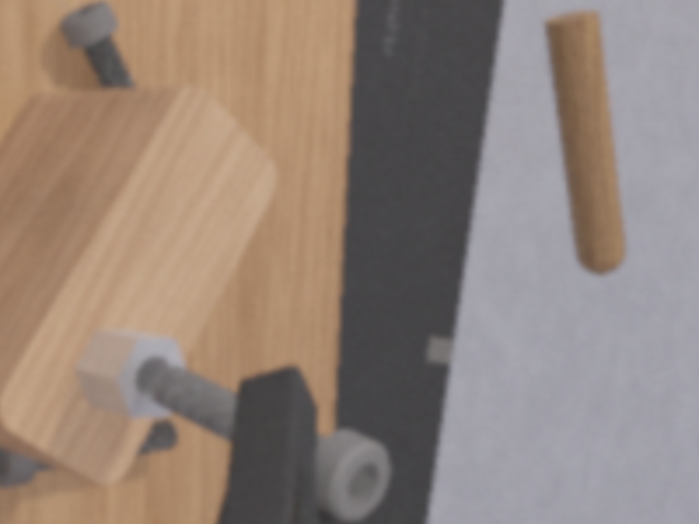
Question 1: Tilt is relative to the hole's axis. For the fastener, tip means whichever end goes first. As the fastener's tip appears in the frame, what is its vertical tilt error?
Tip tilted up
